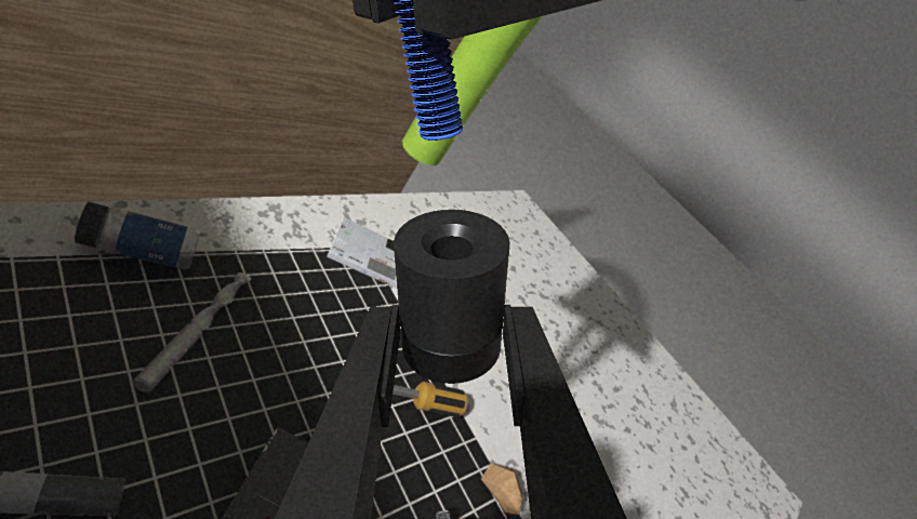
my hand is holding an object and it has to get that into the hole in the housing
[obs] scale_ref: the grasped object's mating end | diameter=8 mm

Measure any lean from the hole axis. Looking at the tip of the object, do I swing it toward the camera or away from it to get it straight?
Away
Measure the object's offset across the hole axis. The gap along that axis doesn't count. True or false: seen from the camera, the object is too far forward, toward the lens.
True
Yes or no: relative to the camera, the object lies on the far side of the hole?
No
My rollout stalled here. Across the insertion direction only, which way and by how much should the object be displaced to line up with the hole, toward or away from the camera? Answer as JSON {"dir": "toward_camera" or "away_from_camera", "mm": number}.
{"dir": "away_from_camera", "mm": 0.8}
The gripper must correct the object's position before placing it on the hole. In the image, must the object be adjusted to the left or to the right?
To the right
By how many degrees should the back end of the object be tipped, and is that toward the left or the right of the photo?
9°, toward the right.
